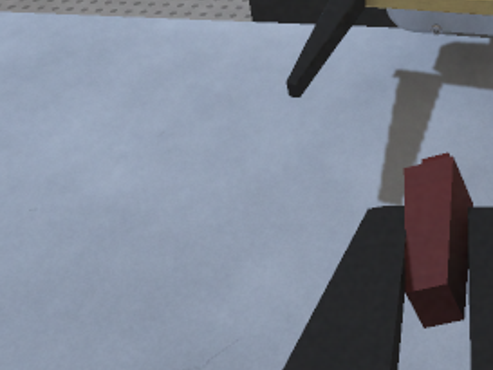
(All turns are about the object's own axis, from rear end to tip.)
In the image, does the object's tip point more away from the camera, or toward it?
away

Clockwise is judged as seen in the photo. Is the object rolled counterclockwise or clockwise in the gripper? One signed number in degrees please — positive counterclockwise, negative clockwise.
18

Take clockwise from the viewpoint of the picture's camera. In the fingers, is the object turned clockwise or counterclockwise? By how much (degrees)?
counterclockwise, 18 deg

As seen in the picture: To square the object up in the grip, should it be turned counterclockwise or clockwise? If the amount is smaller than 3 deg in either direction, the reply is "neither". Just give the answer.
clockwise
